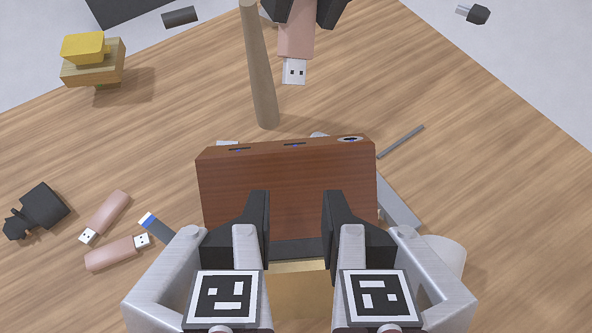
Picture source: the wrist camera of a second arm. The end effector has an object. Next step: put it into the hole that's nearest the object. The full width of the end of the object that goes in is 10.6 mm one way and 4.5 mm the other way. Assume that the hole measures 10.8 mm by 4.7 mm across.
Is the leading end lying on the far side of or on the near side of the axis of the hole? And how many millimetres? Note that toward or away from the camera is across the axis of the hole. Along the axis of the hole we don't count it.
Can't tell exactly from this view: somewhere between 11 mm to the near side and 0 mm. A closer look or another angle would help.
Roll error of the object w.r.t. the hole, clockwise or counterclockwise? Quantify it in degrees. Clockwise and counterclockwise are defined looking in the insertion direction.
counterclockwise, 28.5 degrees
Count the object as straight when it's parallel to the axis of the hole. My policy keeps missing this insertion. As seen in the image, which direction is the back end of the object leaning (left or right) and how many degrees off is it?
Right, 8.7 degrees
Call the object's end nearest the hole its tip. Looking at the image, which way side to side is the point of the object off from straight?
Left
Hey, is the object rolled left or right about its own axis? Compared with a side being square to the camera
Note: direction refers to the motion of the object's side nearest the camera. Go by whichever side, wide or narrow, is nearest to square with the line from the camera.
right
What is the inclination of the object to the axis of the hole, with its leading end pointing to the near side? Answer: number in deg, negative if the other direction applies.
2.2
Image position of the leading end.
(293, 84)
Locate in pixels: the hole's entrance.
(294, 143)
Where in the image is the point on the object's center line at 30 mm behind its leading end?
(297, 16)
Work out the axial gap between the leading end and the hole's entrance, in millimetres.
28 mm
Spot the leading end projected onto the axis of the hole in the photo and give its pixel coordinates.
(289, 85)
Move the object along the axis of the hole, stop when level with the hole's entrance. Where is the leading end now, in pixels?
(298, 144)
